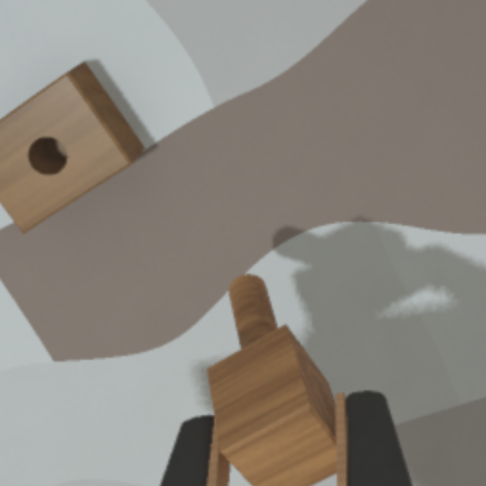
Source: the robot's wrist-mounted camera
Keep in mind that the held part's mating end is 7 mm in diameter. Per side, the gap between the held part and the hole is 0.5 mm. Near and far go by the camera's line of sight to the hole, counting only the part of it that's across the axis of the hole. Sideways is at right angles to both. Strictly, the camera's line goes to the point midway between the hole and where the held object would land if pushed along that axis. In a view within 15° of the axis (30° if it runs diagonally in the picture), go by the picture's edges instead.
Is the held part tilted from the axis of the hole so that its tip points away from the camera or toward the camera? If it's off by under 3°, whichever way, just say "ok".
ok

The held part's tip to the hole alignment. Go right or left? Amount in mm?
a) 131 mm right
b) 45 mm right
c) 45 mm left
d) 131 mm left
c

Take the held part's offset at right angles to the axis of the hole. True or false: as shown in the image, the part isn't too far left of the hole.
True

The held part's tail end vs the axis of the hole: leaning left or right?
right

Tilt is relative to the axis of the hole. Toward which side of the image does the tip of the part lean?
Left

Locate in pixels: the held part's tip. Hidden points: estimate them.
[246, 288]

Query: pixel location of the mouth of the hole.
[47, 156]

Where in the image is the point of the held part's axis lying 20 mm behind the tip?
[263, 352]

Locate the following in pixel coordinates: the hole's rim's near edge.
[55, 138]

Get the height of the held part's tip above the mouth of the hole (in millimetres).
12

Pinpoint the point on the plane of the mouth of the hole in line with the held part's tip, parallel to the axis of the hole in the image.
[251, 262]
